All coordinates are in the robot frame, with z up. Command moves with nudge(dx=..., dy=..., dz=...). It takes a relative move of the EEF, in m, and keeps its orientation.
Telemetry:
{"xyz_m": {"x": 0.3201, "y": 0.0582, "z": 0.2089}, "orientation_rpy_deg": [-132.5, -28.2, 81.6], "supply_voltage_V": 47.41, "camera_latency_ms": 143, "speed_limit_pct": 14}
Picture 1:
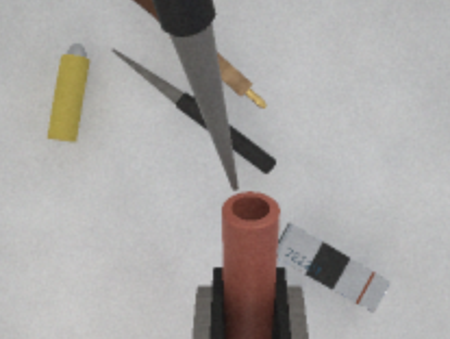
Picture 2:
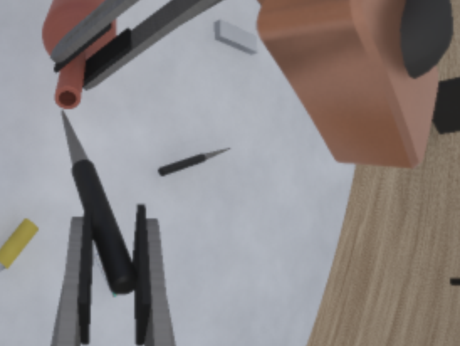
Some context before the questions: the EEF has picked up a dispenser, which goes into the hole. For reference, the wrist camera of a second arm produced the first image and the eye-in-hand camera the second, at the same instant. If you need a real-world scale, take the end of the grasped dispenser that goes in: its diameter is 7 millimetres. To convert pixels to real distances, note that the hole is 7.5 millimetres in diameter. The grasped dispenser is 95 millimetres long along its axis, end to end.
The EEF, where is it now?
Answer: {"x": 0.3201, "y": 0.0582, "z": 0.2089}
